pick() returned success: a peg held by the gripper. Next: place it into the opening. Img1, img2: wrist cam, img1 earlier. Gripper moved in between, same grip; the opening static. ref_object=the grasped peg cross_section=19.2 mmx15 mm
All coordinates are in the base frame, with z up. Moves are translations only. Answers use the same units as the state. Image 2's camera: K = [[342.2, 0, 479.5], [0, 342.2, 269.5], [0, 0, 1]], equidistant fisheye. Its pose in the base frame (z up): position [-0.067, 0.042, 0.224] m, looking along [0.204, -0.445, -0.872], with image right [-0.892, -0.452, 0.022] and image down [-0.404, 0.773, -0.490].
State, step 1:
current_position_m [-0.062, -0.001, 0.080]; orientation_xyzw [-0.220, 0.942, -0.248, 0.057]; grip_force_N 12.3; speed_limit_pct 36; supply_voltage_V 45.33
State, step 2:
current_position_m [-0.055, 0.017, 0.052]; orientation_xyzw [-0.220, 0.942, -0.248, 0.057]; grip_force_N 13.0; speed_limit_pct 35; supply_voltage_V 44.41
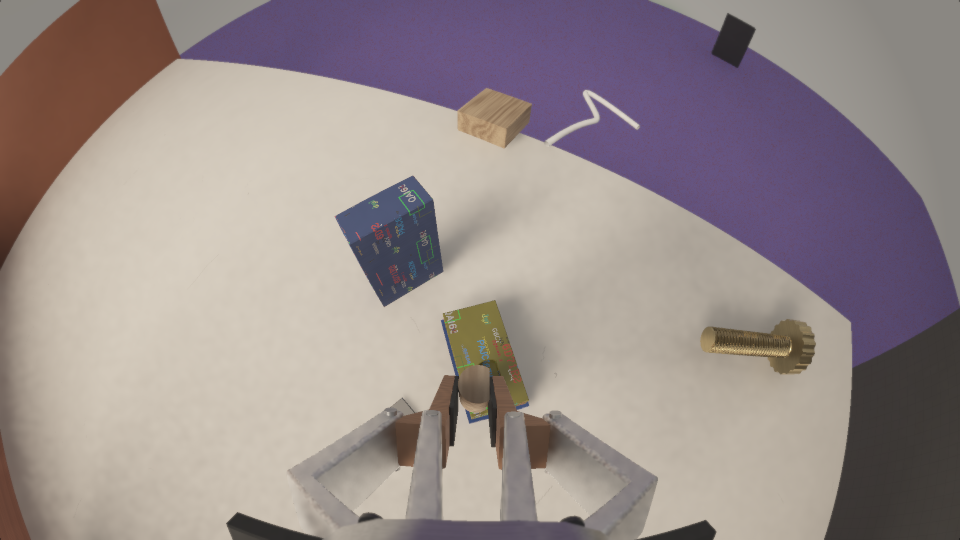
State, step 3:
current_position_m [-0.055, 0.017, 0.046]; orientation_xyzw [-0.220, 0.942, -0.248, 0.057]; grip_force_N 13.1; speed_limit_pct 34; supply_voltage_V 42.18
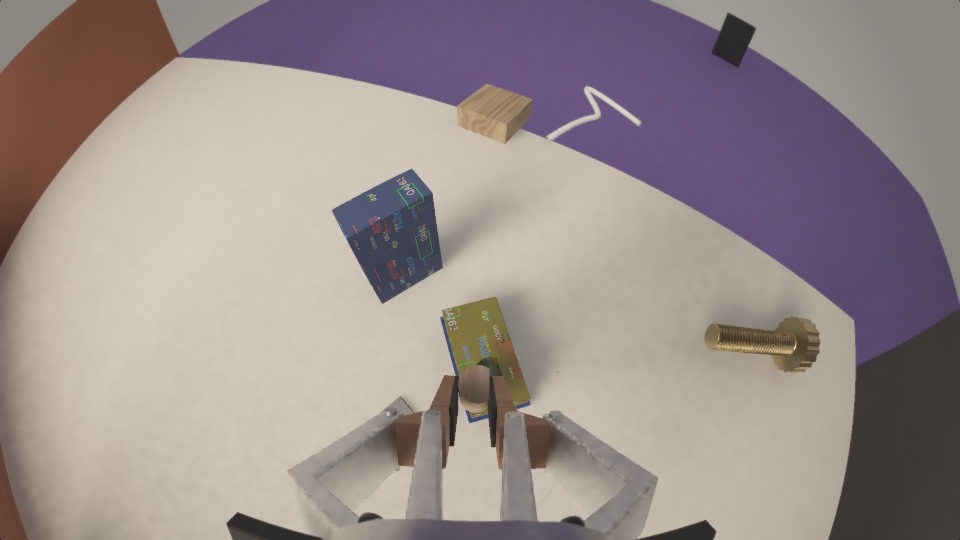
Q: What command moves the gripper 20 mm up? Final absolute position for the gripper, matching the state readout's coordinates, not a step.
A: [-0.055, 0.017, 0.066]
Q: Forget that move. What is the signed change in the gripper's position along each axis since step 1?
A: [0.007, 0.018, -0.034]
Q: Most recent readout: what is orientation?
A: [-0.220, 0.942, -0.248, 0.057]
